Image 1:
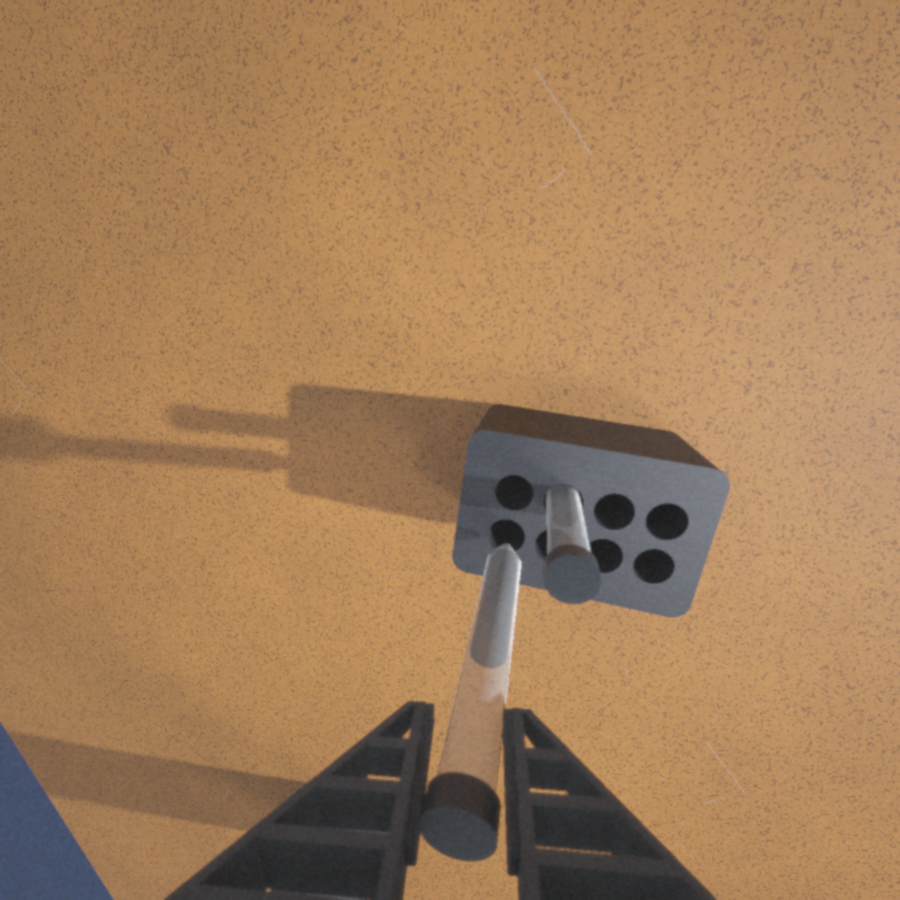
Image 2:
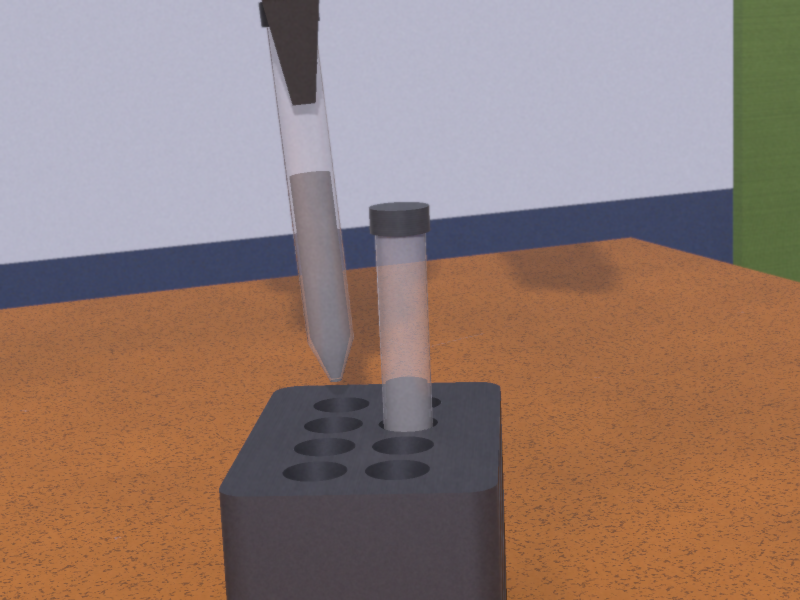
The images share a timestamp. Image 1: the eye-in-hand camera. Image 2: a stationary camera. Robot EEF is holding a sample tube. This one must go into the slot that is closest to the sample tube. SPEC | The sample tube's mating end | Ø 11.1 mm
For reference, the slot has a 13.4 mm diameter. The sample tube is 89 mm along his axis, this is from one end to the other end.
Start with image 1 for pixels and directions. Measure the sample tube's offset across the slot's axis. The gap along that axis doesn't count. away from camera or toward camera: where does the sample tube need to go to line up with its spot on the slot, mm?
toward camera, 0.9 mm

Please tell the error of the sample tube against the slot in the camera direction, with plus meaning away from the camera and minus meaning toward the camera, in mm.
+0.9 mm

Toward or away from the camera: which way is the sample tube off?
Away from the camera

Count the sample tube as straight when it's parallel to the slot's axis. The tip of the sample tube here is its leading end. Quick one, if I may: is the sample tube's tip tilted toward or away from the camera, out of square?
Toward
